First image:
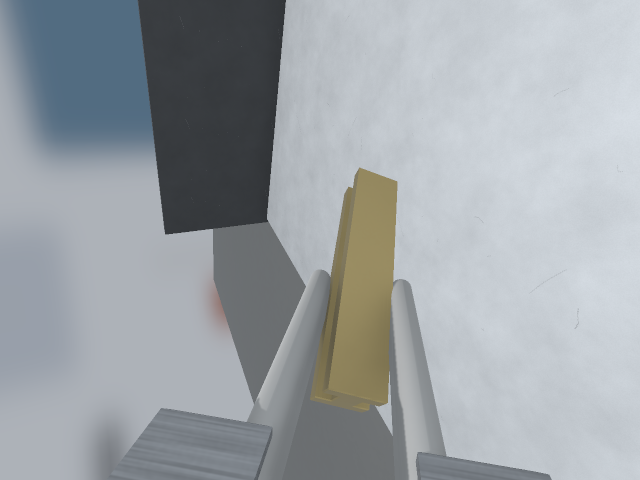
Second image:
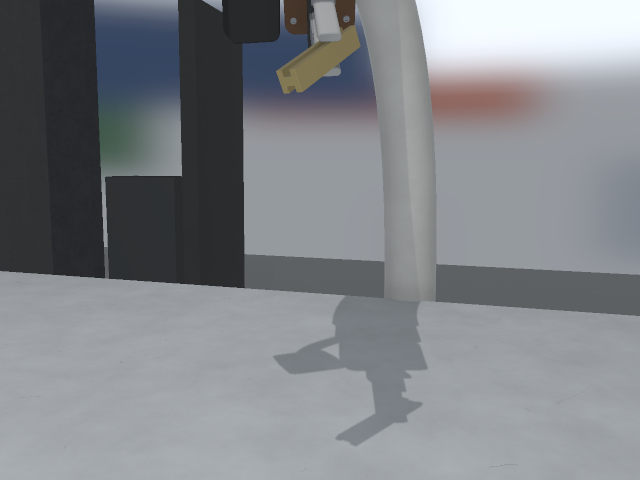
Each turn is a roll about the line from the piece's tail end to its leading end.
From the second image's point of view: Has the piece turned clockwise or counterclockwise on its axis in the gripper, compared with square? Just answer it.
counterclockwise
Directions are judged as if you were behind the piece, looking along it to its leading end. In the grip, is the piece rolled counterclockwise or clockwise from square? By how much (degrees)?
20° clockwise
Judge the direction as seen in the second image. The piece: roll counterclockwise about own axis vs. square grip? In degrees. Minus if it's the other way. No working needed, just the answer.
20
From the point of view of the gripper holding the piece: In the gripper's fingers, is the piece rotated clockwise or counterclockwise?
clockwise
